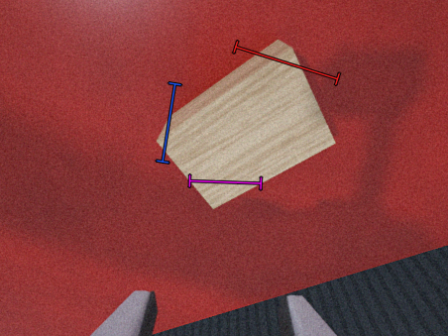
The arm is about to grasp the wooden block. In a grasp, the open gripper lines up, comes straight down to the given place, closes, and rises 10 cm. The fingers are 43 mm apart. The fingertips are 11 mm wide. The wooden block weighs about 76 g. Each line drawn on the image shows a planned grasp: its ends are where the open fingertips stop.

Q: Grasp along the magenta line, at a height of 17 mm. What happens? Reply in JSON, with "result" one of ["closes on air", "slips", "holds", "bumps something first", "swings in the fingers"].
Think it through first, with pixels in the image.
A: Open fingertips: [189, 180] and [260, 183]
Way in: clear.
The fingers overlap it by 21 mm from their tips.
They meet a corner or a slope.
That's too steep for friction to hold.
Answer: {"result": "slips"}
